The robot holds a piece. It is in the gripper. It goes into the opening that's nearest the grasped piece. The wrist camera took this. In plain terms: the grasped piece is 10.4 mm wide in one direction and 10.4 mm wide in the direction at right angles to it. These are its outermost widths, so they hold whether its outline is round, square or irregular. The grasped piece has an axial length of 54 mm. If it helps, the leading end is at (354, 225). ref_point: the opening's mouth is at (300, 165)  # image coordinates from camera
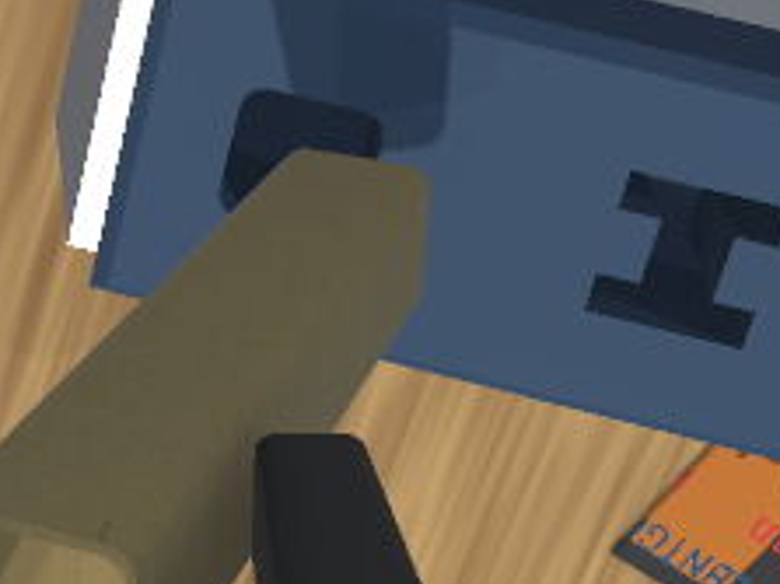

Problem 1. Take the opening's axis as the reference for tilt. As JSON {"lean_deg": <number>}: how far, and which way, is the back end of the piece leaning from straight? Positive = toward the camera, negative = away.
{"lean_deg": 4}
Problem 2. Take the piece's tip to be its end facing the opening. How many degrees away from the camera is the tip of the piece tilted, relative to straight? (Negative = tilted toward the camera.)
4°
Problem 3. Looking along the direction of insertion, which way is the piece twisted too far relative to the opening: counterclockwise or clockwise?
counterclockwise
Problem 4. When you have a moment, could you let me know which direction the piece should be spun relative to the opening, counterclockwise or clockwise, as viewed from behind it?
Clockwise
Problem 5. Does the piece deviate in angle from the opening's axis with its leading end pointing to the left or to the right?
Right
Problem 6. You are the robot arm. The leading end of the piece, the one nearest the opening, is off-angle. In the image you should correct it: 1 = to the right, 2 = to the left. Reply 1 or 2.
2
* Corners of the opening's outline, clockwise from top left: (245, 83), (389, 118), (353, 246), (213, 211)
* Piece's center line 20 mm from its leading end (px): (263, 337)
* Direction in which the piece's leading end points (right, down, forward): [0.40, -0.21, 0.89]
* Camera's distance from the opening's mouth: 14.0 cm
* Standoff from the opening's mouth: 1.00 cm
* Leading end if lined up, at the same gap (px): (294, 224)
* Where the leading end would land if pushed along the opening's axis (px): (355, 167)
